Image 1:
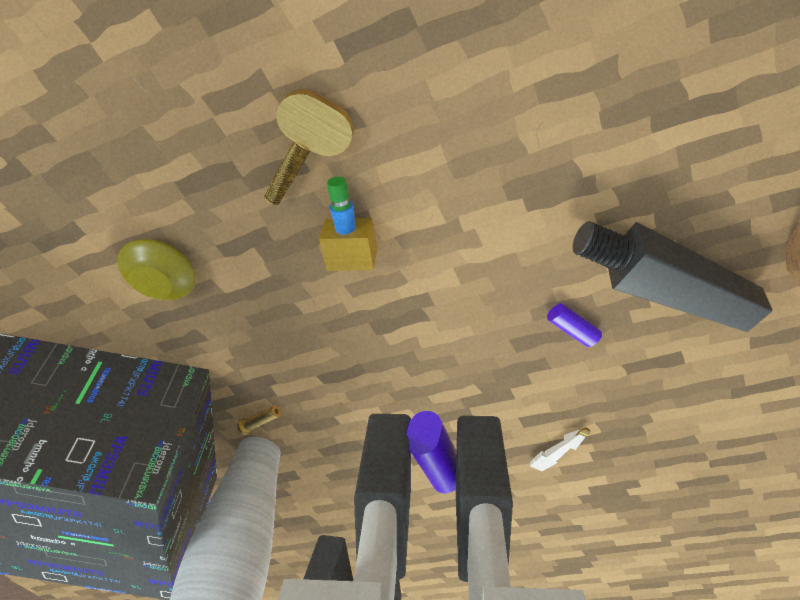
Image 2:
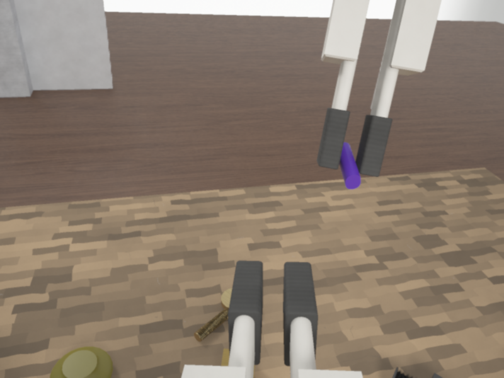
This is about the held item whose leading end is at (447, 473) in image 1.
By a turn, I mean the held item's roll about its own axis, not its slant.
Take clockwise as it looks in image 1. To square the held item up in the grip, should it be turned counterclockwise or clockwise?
Counterclockwise
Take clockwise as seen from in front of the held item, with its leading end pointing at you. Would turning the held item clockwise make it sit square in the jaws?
Yes
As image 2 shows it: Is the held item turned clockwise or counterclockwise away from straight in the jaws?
Counterclockwise
